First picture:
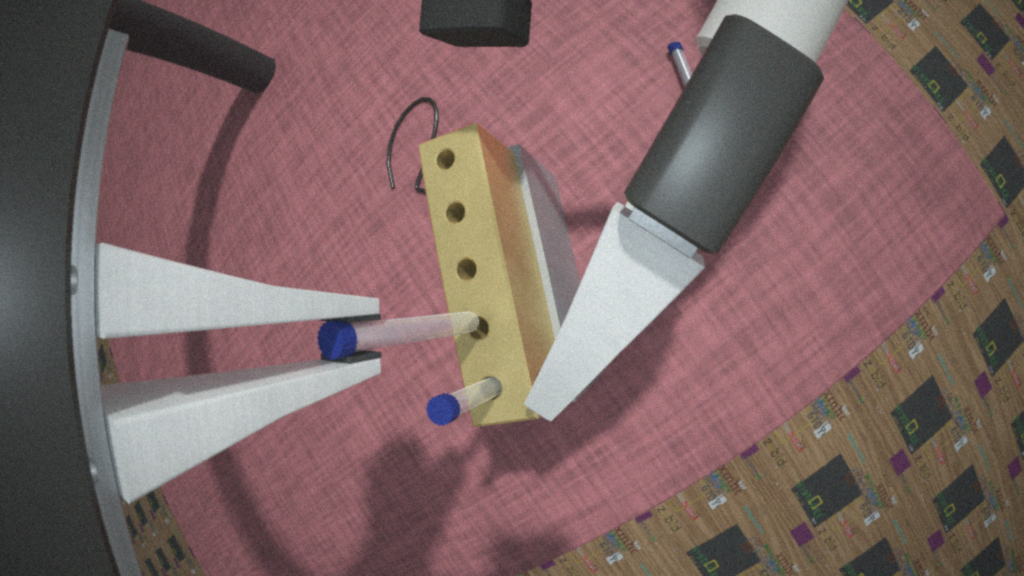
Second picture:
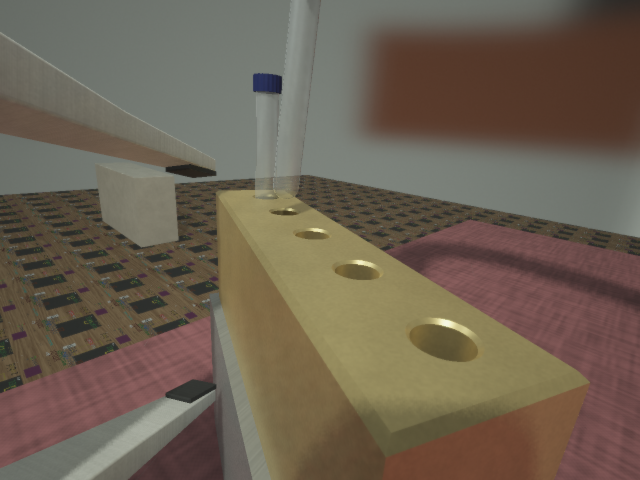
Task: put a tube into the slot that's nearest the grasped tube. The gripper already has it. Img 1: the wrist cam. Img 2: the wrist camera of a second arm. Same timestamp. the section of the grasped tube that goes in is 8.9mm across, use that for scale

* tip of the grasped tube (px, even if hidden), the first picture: [473, 321]
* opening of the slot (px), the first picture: [477, 328]
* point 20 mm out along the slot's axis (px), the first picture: [458, 331]
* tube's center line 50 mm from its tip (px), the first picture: [404, 330]
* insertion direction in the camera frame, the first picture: [0.33, 0.02, 0.94]
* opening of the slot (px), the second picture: [284, 211]
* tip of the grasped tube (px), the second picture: [284, 198]
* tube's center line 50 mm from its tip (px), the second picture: [301, 39]
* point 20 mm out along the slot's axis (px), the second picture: [286, 155]
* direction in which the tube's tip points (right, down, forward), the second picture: [-0.14, 0.95, 0.27]
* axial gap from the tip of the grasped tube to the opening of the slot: 0.005 m
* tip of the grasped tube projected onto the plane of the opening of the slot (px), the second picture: [284, 214]
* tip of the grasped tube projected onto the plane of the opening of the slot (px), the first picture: [478, 320]
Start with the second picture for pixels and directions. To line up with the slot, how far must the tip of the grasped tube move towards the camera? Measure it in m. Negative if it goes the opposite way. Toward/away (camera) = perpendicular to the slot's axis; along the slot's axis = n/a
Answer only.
-0.004
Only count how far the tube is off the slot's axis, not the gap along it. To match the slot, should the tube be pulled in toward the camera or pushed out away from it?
Pushed out
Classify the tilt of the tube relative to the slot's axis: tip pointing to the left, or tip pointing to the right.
left
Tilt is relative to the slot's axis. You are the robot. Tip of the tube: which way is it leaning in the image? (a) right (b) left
b
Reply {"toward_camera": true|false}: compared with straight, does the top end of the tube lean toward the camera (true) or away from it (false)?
{"toward_camera": false}
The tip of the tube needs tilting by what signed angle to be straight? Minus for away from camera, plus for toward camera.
-1.6°
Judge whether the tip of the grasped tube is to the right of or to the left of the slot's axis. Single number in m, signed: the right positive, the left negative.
0.000
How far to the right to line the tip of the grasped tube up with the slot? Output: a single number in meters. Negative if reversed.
0.000
